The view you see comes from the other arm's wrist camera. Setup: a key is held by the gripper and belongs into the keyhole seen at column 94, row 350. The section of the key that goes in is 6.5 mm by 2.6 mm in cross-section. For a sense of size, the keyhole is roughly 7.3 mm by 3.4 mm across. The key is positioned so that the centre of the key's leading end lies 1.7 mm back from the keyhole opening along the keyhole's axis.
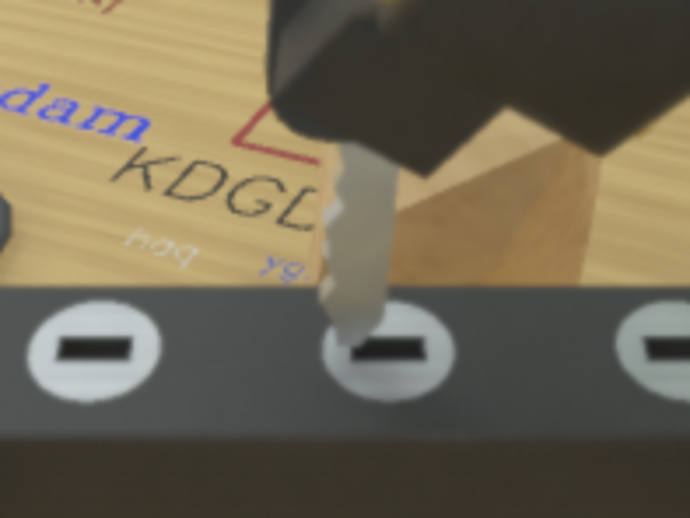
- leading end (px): [346, 337]
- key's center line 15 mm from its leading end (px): [358, 206]
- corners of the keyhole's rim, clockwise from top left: [59, 336], [134, 336], [130, 363], [54, 363]
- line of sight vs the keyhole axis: 43.1°
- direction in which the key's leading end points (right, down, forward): [-0.07, 0.89, 0.46]
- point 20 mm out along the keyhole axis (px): [74, 194]
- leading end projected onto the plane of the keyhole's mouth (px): [346, 350]
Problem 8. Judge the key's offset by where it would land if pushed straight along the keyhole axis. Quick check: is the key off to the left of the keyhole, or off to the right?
It's off to the right.
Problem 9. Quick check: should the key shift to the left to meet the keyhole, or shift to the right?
It should shift to the left.
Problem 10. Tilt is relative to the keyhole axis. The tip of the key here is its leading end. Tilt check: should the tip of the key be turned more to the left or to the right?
right
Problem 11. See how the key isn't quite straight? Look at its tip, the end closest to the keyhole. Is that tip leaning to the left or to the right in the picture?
Left
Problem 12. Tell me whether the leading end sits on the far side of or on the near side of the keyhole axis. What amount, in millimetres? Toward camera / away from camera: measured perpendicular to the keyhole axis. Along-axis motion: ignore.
2.6 mm to the near side
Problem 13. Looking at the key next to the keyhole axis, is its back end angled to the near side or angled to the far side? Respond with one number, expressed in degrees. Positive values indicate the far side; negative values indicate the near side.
8.1
